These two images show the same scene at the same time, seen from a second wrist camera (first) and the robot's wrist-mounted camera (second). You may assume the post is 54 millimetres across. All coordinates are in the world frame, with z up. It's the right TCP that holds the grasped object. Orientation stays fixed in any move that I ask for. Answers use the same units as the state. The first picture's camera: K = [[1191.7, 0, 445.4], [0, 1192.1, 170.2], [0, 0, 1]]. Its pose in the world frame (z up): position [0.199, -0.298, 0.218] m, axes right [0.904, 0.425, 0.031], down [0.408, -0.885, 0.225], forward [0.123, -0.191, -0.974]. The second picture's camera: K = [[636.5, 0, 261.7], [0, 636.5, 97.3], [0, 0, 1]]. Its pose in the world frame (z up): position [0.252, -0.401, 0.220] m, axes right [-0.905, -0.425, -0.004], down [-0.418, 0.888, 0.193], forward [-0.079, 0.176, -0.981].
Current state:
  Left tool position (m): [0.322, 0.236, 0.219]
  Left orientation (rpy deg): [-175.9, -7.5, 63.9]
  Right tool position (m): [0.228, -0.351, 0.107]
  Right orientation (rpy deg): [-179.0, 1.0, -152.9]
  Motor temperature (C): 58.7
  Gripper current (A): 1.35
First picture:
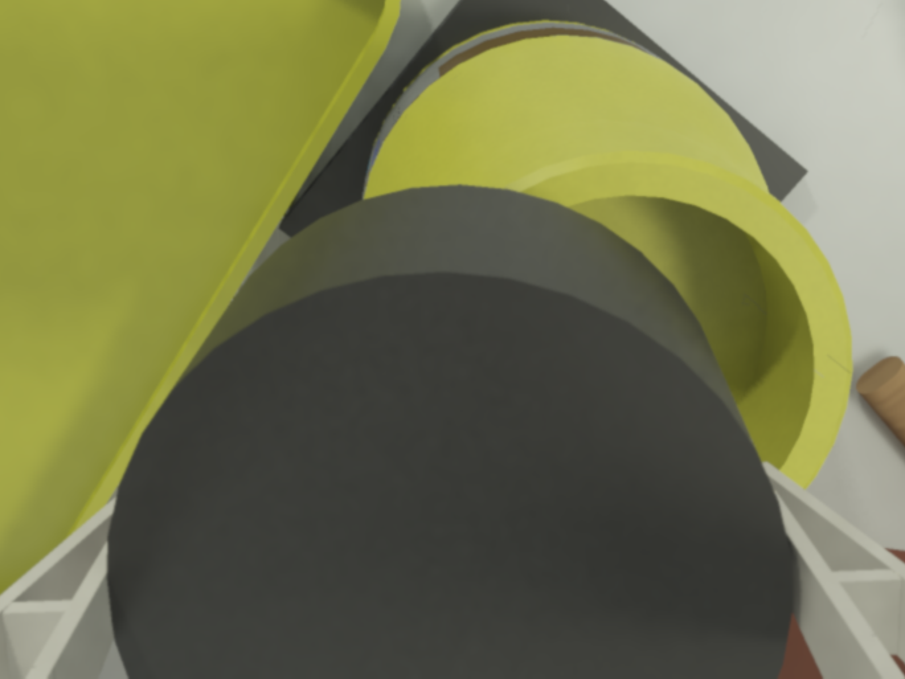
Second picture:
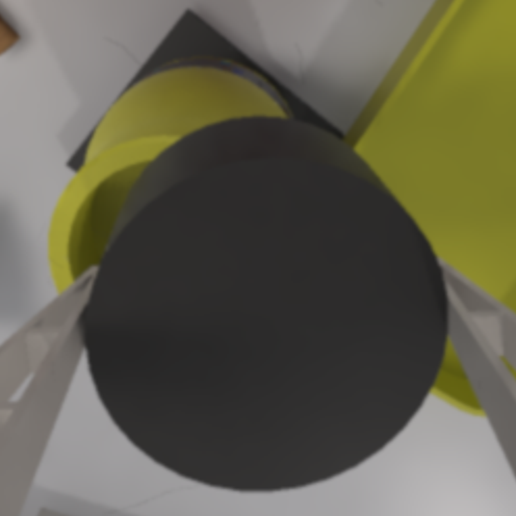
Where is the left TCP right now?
[0.322, 0.236, 0.219]
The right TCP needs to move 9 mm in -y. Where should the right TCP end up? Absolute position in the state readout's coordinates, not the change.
[0.228, -0.360, 0.107]
